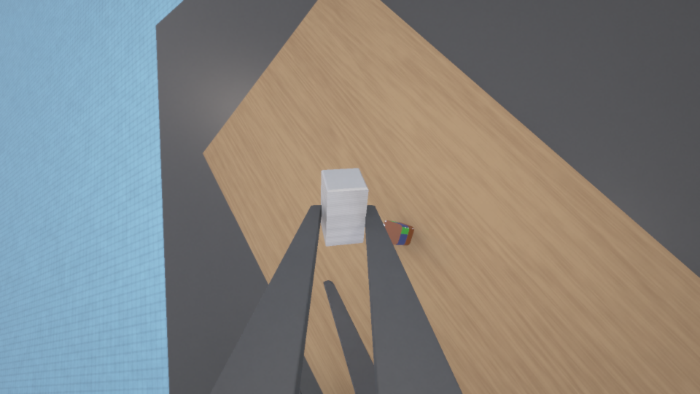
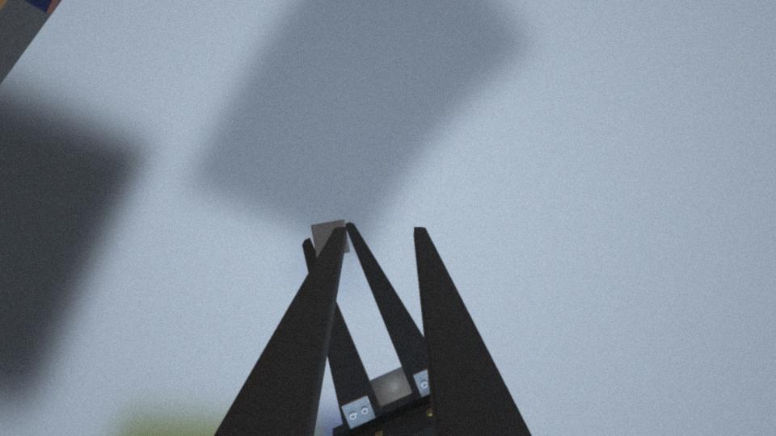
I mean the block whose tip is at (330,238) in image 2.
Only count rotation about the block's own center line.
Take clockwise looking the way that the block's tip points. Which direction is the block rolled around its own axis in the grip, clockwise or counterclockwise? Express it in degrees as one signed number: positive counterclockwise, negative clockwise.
12
